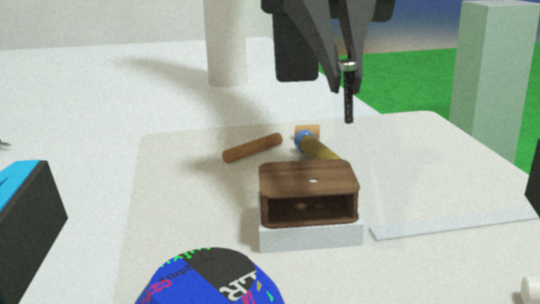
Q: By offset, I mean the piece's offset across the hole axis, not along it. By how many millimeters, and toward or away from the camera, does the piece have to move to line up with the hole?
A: 30.5 mm away from the camera.

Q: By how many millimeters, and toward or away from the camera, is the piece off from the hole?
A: 30.5 mm toward the camera.

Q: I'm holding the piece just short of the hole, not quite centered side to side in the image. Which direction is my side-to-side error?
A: Rightward.

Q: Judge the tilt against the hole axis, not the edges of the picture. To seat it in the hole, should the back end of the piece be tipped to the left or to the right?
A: right

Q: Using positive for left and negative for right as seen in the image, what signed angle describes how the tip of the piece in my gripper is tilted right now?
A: -3°
